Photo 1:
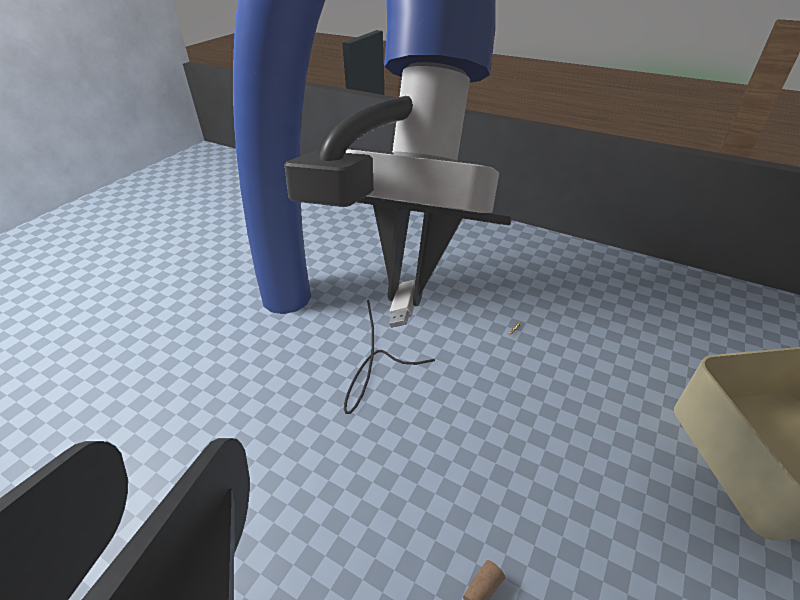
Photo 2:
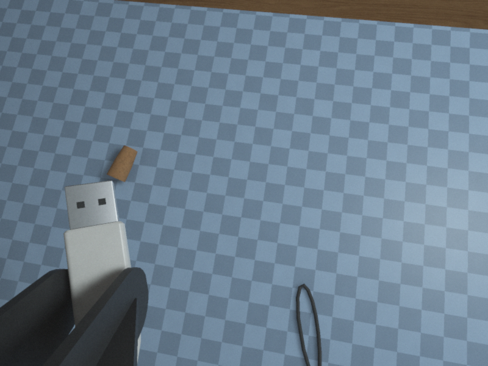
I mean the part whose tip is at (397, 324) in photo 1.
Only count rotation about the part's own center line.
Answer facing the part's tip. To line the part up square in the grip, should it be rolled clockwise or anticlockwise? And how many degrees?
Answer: clockwise, 22°
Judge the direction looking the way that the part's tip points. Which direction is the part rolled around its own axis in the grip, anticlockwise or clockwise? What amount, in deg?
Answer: clockwise, 22°
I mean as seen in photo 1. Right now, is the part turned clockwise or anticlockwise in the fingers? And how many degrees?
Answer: anticlockwise, 22°
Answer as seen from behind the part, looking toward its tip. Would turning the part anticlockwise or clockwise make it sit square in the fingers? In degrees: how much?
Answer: anticlockwise, 22°
